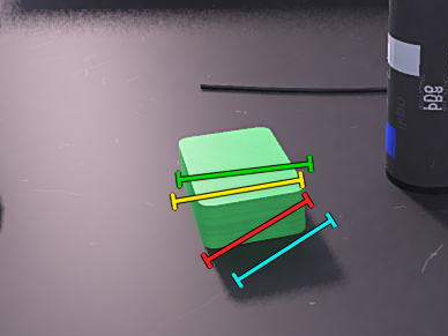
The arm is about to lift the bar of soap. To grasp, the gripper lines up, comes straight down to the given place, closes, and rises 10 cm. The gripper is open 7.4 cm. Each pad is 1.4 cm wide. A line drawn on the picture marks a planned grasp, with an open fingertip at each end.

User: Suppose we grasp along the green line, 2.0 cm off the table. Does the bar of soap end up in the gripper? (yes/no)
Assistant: yes
